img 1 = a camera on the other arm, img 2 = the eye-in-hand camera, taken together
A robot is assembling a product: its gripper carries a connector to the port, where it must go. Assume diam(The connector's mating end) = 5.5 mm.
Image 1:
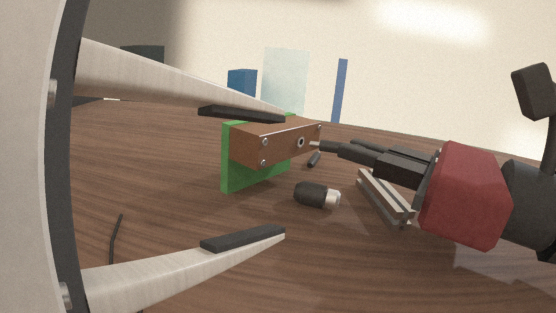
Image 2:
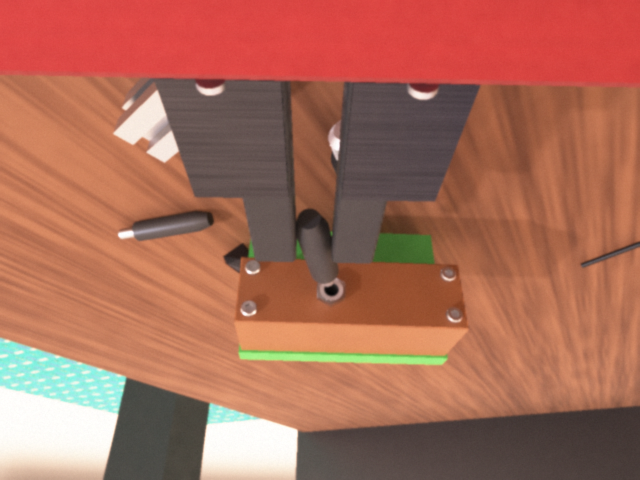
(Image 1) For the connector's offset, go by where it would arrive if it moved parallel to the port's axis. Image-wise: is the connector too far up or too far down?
Too far up
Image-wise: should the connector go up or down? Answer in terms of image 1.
Down
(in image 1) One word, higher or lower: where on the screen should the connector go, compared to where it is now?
lower
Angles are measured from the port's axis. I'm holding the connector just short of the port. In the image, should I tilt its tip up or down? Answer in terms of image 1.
Up
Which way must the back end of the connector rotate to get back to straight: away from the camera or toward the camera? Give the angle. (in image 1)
Toward the camera, 7°
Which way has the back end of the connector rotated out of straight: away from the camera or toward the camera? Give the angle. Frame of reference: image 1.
Away from the camera, 7°
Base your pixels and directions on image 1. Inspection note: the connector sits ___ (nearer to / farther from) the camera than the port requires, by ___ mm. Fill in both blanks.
Farther from, 2 mm
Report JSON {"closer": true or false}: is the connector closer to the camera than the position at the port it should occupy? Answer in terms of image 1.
{"closer": false}
